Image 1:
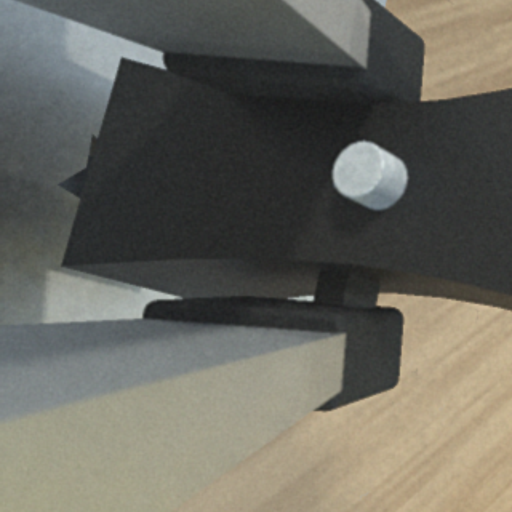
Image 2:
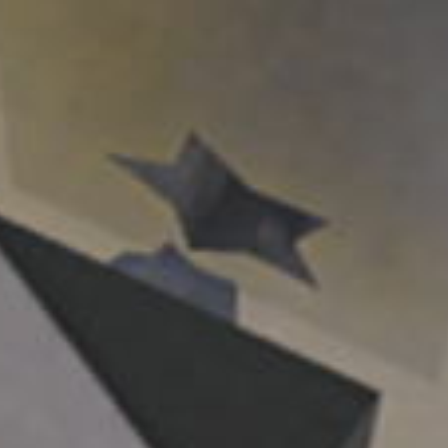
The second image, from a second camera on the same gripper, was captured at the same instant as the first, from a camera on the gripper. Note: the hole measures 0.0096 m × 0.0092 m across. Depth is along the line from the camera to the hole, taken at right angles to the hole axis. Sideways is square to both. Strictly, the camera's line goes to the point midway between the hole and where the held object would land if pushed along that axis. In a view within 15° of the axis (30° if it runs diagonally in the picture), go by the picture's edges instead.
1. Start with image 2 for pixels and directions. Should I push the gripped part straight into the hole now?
Yes. It's lined up and straight, so push it straight in.
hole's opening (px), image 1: x=108, y=185
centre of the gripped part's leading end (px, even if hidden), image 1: x=135, y=189
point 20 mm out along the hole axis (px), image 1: x=280, y=195
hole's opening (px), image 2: x=227, y=212
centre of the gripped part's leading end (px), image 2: x=187, y=277
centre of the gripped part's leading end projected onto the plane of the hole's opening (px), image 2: x=222, y=210
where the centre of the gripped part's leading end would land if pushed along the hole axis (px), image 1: x=109, y=188
